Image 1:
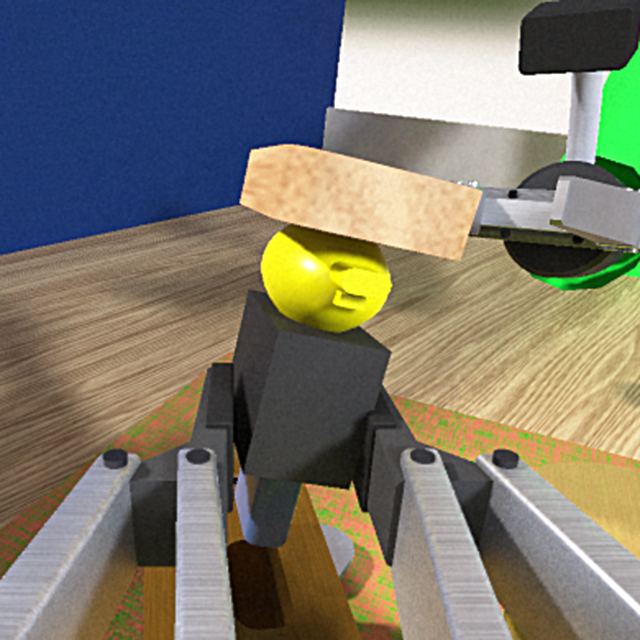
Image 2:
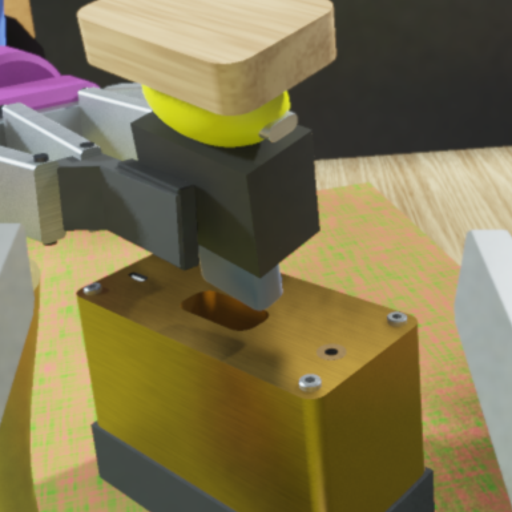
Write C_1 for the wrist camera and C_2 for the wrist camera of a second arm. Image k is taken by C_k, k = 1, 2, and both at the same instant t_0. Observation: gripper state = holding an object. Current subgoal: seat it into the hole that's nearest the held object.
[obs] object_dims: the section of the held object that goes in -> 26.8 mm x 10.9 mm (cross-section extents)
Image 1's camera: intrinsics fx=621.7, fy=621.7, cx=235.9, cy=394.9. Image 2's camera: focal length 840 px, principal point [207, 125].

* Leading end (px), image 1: [258, 519]
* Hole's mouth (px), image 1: [258, 580]
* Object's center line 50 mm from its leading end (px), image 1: [305, 337]
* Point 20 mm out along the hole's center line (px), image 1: [262, 520]
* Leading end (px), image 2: [241, 285]
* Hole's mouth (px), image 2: [223, 309]
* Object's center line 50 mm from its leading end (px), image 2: [220, 142]
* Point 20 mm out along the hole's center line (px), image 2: [216, 250]
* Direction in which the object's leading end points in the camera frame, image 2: [0.14, 0.85, 0.50]
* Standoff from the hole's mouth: 11.7 mm
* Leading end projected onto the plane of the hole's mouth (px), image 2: [245, 320]
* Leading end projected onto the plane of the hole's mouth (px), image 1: [255, 552]
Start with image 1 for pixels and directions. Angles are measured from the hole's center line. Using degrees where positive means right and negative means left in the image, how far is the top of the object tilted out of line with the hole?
9°
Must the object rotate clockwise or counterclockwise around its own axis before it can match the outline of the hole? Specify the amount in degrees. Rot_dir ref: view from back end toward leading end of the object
Counterclockwise, 2°
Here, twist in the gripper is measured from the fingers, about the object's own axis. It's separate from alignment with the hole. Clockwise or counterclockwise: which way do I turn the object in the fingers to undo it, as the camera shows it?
clockwise
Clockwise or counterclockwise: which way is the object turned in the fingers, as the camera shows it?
counterclockwise
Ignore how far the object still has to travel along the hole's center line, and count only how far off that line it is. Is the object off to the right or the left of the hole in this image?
The left
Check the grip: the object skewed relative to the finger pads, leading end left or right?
Left
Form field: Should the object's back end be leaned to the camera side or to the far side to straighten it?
The back end should be leaned 12° to the camera side.
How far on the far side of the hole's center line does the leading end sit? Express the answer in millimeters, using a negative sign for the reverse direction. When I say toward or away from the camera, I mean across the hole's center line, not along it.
10.1
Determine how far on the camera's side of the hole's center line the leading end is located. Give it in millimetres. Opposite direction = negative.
-10.1
